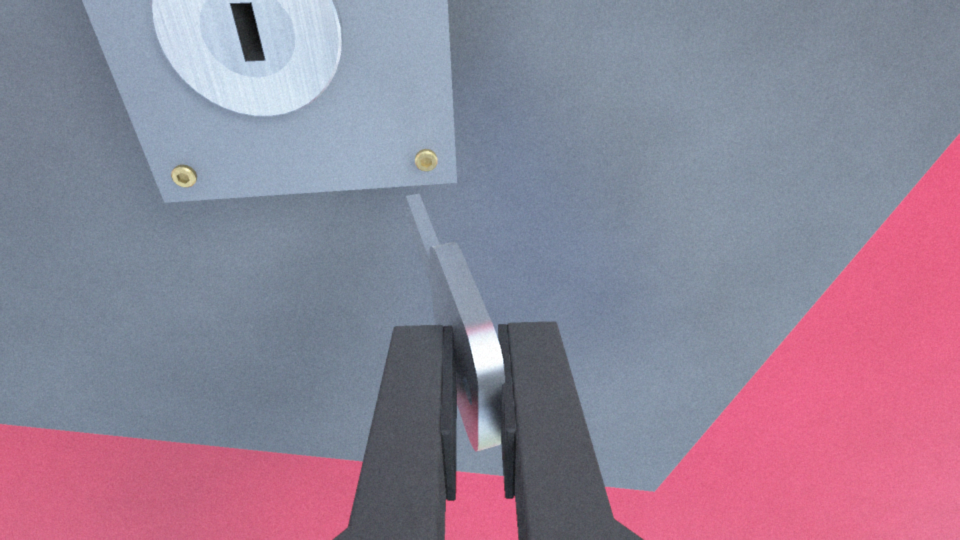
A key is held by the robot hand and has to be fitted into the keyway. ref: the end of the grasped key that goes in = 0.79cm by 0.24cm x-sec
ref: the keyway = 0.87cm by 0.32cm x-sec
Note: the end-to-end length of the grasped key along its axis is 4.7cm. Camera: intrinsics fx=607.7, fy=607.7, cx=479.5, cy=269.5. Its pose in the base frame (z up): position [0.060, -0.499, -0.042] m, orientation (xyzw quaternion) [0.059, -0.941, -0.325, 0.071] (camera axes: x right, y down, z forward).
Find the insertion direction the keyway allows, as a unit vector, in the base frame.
[0.00, 0.00, -1.00]
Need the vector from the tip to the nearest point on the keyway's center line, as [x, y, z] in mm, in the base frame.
[27.1, -26.4, 0.0]
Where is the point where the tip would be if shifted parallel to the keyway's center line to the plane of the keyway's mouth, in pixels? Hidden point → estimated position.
x=410, y=195
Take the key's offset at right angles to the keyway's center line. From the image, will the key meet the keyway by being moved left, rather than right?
Yes
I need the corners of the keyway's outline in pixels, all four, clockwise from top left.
x=229, y=3, x=251, y=2, x=265, y=60, x=245, y=61
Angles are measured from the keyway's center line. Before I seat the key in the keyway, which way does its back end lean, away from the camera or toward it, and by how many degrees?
Away from the camera, by 2 degrees.
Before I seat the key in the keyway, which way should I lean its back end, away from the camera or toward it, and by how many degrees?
Toward the camera, by 2 degrees.
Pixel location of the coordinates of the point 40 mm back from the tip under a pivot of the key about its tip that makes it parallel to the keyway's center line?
x=412, y=363
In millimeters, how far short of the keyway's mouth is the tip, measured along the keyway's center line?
2.4 mm
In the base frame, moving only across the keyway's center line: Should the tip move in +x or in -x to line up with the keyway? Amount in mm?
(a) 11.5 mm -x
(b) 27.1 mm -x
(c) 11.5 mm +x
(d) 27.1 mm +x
d
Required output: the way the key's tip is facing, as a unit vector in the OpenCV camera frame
[-0.30, -0.67, 0.68]
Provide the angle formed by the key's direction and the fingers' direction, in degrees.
18°
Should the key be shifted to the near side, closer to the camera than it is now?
Yes
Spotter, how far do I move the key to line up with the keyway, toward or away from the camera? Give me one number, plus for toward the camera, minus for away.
+21.6 mm
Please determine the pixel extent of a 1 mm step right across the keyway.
7.1
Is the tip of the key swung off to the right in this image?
No.
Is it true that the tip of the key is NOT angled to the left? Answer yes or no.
no
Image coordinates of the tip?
x=410, y=202
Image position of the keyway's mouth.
x=248, y=32
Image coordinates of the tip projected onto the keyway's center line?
x=245, y=37
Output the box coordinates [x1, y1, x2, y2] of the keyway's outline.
[229, 2, 265, 61]
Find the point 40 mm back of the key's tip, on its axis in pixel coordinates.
x=474, y=373
